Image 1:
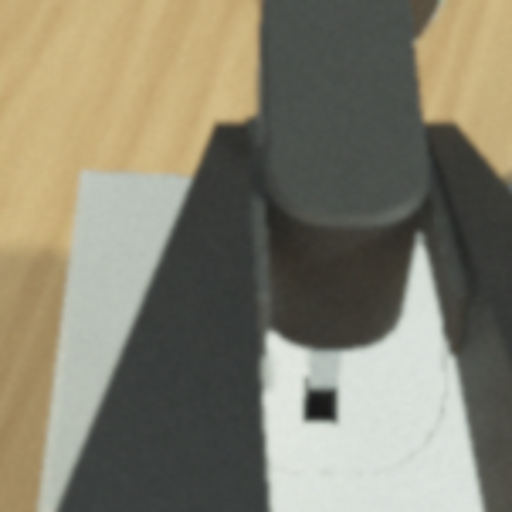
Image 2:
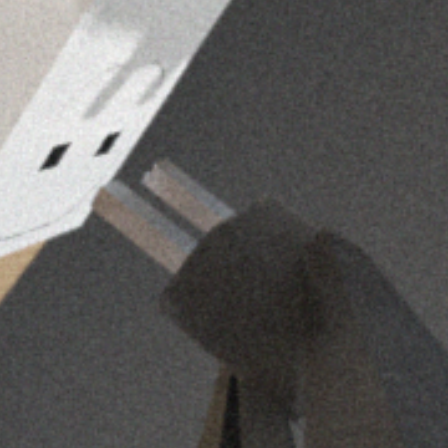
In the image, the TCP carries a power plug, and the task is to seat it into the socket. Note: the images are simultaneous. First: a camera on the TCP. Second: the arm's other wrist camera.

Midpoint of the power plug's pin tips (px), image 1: x=318, y=298
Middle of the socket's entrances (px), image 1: x=321, y=331
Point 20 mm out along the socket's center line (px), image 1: x=330, y=256
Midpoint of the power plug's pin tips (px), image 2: x=128, y=180
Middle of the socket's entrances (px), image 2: x=82, y=150
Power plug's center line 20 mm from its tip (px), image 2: x=221, y=253
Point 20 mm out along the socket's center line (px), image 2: x=174, y=222
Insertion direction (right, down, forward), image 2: [-0.77, -0.62, 0.12]
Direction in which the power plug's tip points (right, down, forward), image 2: [-0.77, -0.62, 0.13]
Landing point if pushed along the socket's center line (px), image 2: x=85, y=145
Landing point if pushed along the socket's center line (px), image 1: x=314, y=333
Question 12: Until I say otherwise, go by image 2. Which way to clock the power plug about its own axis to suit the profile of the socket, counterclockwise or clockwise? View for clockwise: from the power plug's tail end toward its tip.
Clockwise
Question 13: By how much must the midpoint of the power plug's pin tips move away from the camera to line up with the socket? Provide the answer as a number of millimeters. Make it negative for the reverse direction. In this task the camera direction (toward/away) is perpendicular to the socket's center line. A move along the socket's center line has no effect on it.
0.6
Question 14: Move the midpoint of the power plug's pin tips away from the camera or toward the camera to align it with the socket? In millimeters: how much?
Away, 0.6 mm
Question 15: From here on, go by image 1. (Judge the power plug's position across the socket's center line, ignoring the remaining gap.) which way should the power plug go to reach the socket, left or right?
right
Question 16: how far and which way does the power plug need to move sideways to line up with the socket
1.0 mm right
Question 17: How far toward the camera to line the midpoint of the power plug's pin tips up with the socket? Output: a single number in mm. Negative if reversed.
-0.4
